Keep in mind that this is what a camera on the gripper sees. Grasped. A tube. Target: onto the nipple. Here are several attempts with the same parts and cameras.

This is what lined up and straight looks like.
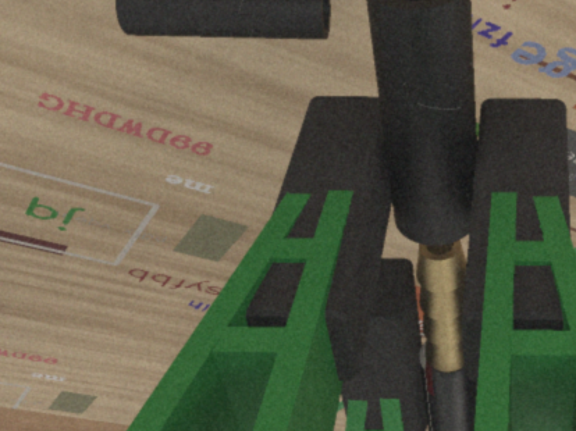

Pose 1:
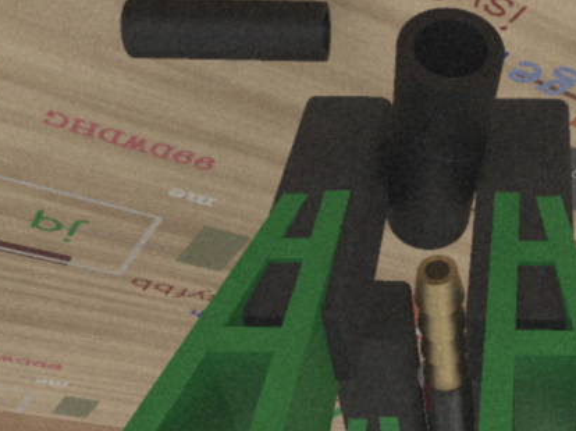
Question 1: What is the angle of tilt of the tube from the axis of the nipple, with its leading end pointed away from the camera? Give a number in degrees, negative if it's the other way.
16.7
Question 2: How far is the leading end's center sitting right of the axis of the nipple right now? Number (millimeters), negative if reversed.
-1
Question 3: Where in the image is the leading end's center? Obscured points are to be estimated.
[428, 213]

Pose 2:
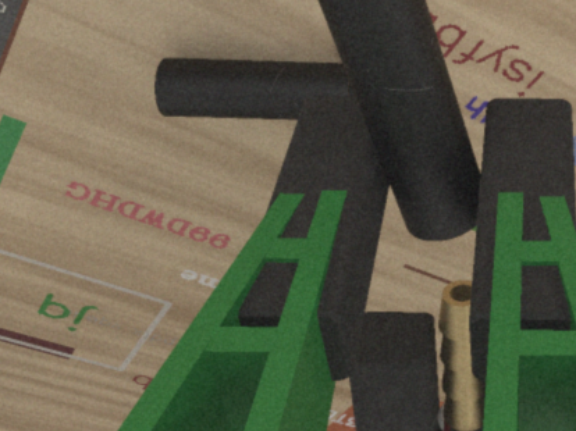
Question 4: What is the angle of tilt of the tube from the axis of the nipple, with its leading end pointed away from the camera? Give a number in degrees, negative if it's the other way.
2.9
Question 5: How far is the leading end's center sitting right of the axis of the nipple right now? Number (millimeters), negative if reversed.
-2
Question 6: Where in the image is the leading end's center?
[447, 213]

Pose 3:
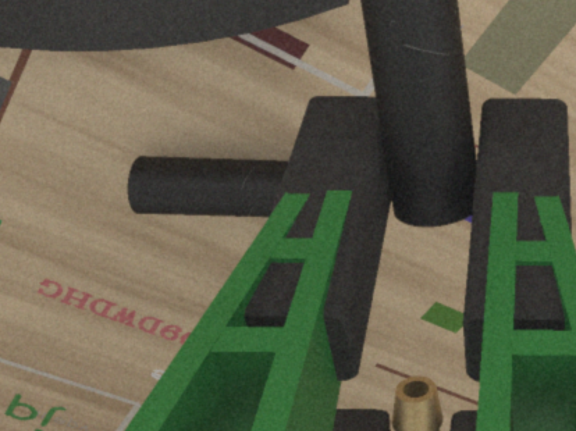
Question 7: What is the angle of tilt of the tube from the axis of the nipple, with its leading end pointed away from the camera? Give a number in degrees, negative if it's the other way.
-3.8
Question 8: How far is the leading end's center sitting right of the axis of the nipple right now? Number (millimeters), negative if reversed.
4
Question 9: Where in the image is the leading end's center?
[438, 208]

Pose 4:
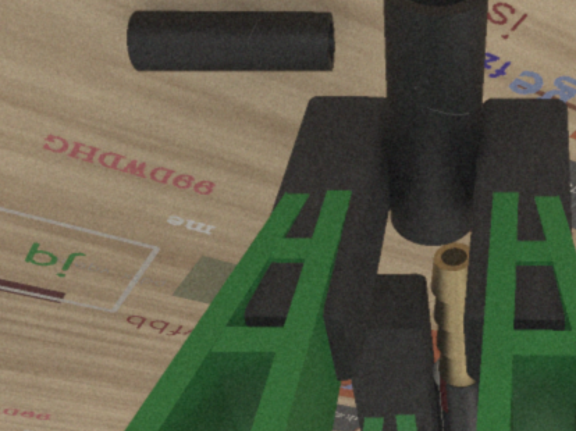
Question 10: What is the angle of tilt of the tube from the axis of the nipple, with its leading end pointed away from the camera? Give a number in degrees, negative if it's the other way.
5.4
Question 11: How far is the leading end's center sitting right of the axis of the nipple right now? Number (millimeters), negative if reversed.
-2
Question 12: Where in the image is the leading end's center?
[433, 215]

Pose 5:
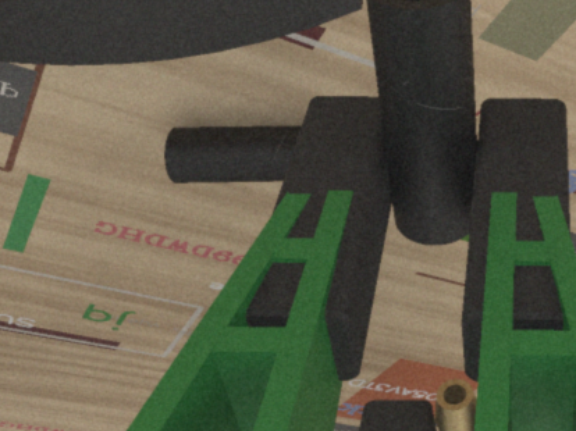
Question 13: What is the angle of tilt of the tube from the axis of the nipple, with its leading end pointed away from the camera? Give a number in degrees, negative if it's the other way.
1.7
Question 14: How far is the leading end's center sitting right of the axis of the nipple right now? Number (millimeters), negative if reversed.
1
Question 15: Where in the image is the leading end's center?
[437, 215]

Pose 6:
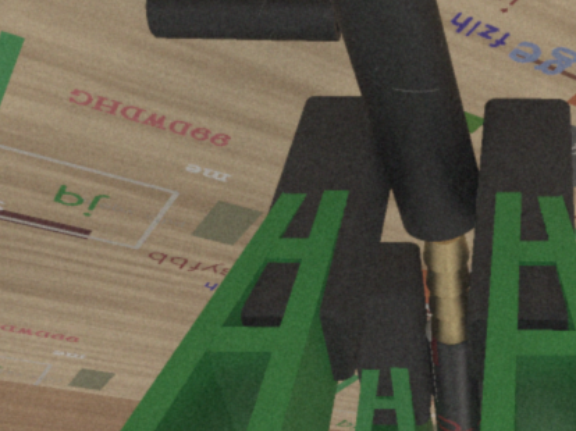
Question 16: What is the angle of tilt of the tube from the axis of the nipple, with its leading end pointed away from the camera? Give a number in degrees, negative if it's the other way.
-7.6
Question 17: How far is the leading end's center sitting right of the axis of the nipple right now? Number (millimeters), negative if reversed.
0
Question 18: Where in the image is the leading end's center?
[445, 214]

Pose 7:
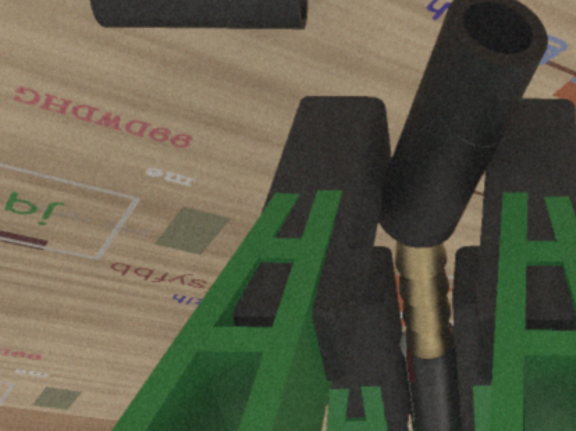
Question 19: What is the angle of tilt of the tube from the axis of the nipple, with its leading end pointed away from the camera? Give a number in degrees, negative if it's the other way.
11.7
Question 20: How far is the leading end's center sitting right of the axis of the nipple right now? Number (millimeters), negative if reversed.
0
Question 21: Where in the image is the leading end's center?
[416, 213]
